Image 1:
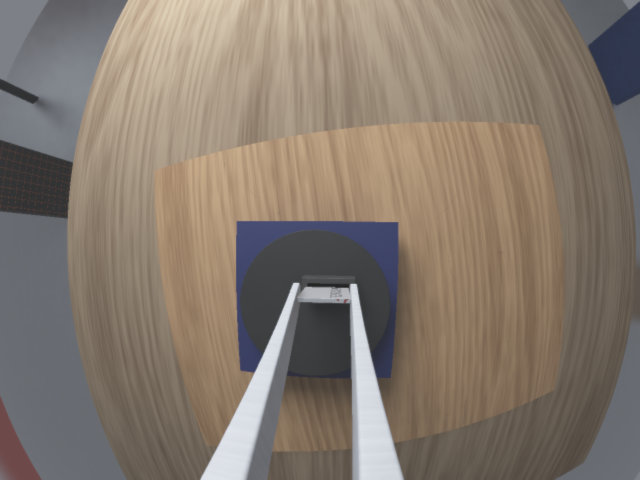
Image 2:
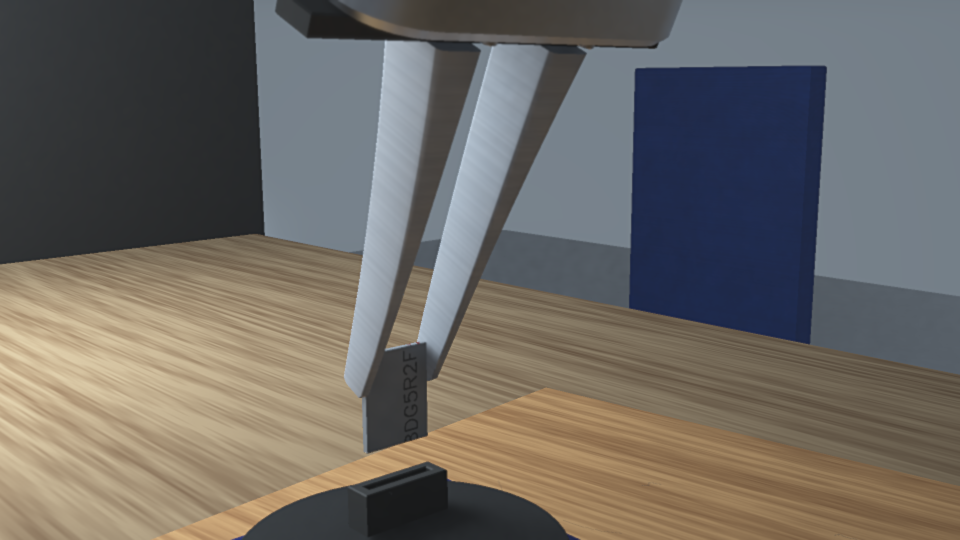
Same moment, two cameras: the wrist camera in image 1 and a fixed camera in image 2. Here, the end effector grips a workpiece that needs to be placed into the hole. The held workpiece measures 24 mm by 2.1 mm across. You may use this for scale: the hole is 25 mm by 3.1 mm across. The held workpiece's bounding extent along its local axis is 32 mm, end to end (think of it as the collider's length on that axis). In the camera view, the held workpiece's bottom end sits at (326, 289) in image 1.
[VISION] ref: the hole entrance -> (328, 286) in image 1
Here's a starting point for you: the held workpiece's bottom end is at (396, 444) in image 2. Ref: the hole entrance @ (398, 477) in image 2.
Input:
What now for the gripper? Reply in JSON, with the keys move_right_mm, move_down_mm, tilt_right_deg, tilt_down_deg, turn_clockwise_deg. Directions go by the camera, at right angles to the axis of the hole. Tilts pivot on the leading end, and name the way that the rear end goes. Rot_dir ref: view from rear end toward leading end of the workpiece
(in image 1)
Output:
{"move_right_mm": 0.5, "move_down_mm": 0.2, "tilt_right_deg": 0, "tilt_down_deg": 0, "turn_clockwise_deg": 0}
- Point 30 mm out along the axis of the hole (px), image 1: (326, 295)
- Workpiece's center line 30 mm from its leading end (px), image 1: (324, 299)
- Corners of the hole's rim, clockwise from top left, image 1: (307, 283), (349, 284), (349, 289), (307, 288)
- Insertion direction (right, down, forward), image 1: [0.06, 0.01, 1.00]
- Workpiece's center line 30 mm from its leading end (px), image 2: (394, 353)
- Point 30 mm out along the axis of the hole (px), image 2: (396, 388)
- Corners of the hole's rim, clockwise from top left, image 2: (363, 486), (426, 466), (431, 469), (369, 489)
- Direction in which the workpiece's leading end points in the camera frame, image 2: [0.00, 0.98, 0.19]
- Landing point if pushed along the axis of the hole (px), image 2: (397, 477)
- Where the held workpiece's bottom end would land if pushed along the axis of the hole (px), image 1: (327, 286)
